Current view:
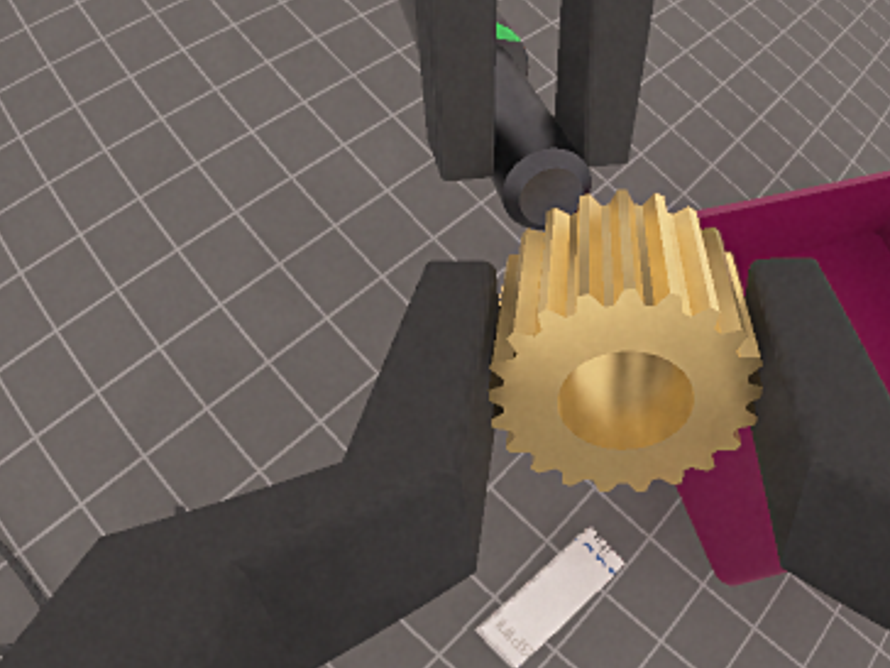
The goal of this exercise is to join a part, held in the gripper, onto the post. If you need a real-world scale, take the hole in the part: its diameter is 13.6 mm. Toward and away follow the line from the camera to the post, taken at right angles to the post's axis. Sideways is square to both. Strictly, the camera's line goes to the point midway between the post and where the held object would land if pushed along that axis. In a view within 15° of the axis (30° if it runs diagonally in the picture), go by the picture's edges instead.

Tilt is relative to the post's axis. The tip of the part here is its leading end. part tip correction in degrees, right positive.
-16
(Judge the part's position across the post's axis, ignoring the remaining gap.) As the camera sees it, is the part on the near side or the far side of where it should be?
the far side
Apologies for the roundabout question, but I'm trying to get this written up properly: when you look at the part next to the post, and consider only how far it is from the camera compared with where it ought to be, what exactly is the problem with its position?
It's too far from the camera
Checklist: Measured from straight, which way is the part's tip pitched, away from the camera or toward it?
The tip is pitched 11° away from the camera.
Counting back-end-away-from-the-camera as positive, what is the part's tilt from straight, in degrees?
-11 degrees
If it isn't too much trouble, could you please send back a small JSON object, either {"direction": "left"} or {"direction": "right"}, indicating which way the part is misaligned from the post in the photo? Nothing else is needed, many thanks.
{"direction": "right"}
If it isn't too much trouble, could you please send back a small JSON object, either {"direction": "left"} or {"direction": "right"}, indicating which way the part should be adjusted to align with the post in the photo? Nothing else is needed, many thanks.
{"direction": "left"}
